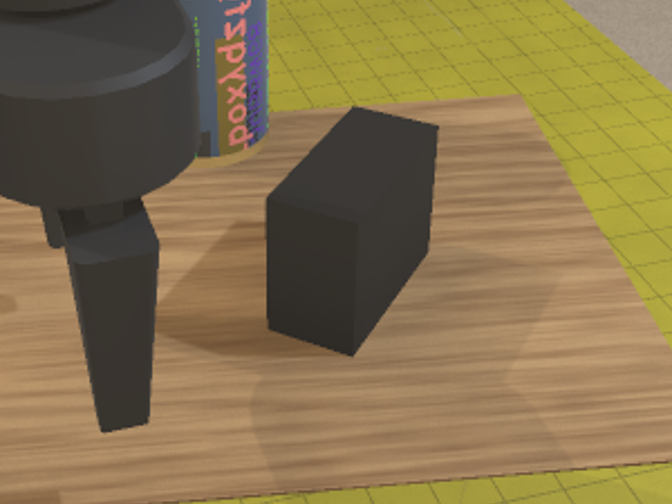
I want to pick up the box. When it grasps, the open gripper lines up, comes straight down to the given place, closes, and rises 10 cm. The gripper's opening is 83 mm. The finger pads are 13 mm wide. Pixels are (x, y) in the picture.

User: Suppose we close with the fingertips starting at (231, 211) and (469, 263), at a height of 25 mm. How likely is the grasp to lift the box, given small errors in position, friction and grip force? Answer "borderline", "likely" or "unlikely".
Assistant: likely
